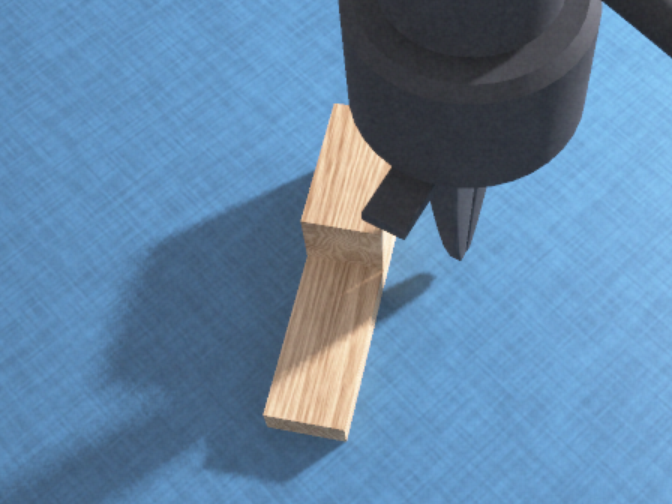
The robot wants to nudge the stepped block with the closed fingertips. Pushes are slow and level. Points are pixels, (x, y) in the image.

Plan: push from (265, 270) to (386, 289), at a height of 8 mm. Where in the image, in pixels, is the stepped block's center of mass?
(350, 235)

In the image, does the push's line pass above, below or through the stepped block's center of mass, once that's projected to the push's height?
Below it

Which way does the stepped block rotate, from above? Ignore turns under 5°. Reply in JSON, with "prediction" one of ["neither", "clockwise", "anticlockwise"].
{"prediction": "anticlockwise"}
